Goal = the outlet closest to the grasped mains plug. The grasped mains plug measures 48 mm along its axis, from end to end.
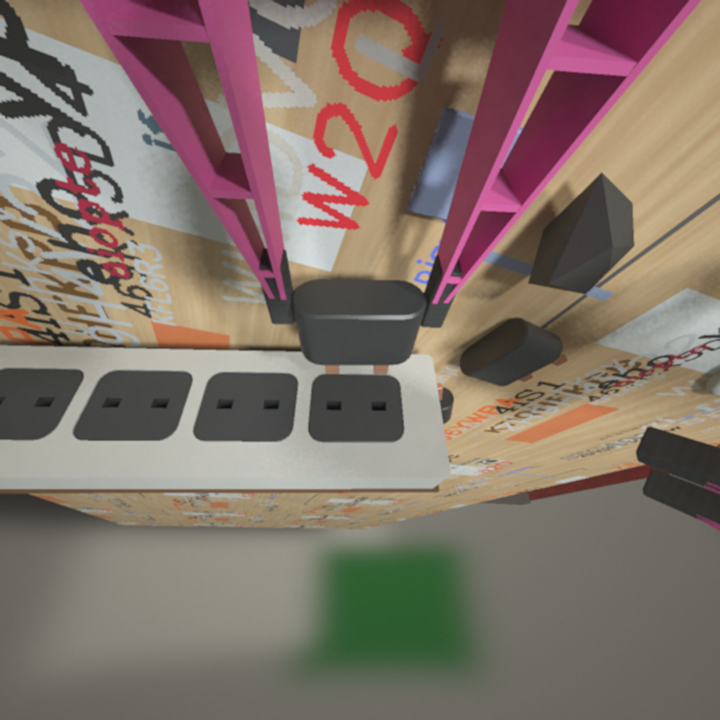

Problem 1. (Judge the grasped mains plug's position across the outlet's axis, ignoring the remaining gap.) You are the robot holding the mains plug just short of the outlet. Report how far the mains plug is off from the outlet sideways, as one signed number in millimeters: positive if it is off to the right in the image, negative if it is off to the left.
-1.4 mm
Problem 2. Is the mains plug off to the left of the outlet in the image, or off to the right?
It's off to the left.
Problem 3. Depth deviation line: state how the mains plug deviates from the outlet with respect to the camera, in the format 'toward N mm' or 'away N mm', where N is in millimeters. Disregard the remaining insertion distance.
away 9.9 mm
